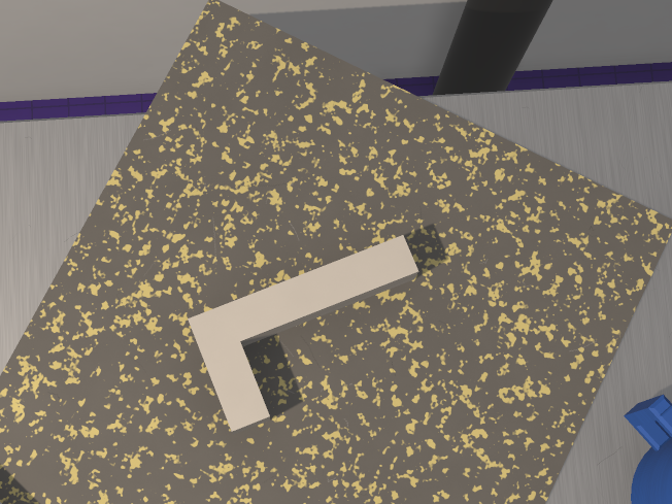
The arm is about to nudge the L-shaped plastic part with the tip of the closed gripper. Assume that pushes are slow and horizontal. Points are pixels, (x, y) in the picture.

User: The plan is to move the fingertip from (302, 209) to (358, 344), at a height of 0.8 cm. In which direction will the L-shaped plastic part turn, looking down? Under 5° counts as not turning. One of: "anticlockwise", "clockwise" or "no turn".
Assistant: clockwise
